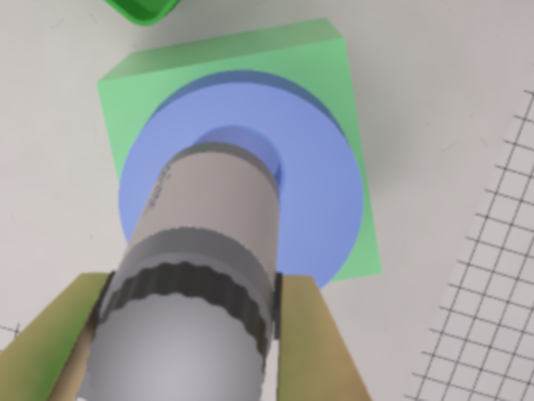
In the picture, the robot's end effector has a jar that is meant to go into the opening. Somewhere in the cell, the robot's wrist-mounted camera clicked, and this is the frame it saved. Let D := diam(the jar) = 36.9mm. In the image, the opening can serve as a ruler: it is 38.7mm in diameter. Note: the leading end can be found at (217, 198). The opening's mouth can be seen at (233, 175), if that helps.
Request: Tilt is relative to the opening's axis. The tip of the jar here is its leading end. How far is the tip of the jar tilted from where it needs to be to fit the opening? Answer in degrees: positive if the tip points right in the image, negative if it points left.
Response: +2°
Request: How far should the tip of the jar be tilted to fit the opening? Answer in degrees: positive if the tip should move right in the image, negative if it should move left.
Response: -2°
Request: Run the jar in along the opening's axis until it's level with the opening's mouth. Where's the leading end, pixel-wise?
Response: (228, 130)
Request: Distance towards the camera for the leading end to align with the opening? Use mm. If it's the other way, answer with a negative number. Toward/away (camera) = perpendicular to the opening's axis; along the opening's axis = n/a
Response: -18.2
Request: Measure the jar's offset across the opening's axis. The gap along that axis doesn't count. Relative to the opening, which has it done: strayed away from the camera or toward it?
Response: toward
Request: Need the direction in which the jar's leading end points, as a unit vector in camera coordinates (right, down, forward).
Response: [0.07, -0.30, 0.95]
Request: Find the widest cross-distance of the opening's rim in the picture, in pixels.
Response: 96 px
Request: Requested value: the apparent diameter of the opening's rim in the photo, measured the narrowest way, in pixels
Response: 92 px
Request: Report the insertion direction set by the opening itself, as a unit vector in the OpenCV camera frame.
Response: [0.02, -0.19, 0.98]
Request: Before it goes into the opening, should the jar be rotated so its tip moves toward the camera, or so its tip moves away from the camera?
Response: It should be rotated so its tip moves away from the camera.
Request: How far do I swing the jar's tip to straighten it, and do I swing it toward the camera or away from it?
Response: 7°, away from the camera
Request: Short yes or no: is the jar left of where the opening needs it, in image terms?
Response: Yes
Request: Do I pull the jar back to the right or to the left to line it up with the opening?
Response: right
